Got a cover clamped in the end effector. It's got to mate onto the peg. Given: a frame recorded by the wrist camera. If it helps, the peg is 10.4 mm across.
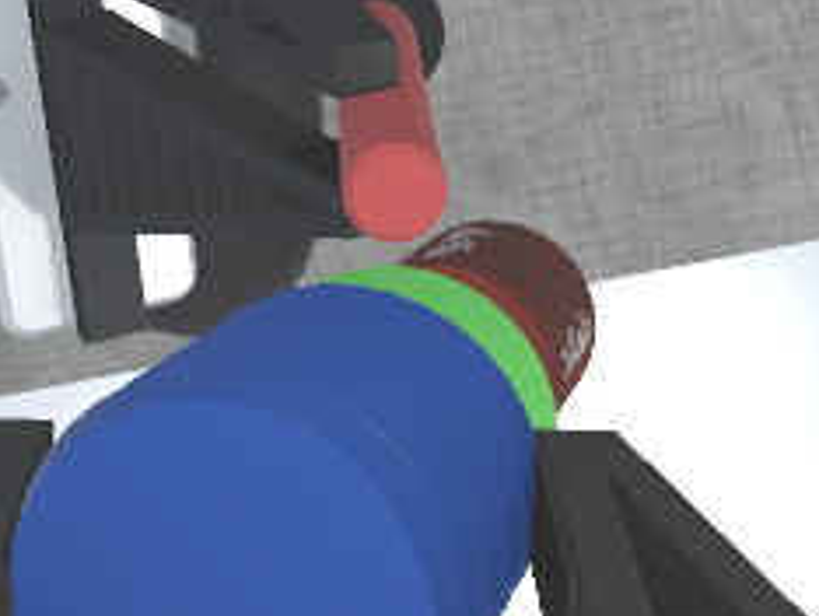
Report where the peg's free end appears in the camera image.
[395, 196]
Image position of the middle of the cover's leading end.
[493, 322]
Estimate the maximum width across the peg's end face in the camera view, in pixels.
87 px
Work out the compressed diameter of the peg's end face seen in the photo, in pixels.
81 px
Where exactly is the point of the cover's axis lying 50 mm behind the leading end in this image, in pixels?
[331, 494]
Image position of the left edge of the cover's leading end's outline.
[394, 335]
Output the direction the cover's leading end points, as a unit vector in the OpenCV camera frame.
[0.31, -0.22, 0.92]
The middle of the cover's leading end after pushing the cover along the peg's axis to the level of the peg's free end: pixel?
[469, 222]
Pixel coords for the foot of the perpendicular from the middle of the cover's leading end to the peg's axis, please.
[408, 293]
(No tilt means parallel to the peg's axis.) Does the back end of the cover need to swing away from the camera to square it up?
Yes
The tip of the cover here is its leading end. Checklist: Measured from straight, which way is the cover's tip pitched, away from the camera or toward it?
The tip is pitched 12.4° away from the camera.
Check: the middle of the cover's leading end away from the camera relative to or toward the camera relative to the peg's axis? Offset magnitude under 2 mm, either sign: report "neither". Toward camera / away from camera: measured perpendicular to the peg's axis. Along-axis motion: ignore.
Away
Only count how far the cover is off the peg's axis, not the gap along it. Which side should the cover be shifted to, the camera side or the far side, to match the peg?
The camera side, 4.1 mm.
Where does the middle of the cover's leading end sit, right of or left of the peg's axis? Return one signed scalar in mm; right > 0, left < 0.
6.7
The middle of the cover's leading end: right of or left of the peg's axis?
Right
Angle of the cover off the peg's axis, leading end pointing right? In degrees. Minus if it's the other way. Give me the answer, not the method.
14.8
